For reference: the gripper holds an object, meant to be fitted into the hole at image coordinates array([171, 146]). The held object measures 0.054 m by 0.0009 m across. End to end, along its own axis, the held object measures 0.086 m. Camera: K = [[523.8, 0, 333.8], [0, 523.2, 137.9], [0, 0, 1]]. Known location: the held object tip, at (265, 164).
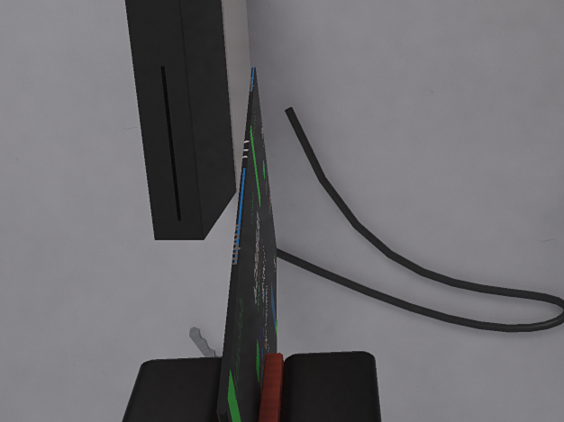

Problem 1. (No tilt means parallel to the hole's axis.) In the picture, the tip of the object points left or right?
left

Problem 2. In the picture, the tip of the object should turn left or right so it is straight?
right

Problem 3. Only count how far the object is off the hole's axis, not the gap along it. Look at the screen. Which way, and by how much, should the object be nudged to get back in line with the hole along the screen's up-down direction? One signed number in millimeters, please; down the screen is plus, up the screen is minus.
+7 mm

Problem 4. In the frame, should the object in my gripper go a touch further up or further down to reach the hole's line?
down

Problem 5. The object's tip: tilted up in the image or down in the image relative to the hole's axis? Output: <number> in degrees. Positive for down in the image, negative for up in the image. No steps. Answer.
-14

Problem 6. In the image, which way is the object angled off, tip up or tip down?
Tip up

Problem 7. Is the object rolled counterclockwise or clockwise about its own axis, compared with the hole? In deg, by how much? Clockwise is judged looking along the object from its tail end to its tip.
1 deg counterclockwise
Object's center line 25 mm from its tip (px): (263, 225)
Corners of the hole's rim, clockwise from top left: (161, 69), (164, 69), (181, 218), (177, 218)
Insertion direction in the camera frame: [0.05, -0.25, 0.97]
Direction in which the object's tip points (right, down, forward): [-0.10, -0.48, 0.87]
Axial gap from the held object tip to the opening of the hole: 40 mm
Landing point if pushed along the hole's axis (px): (287, 129)
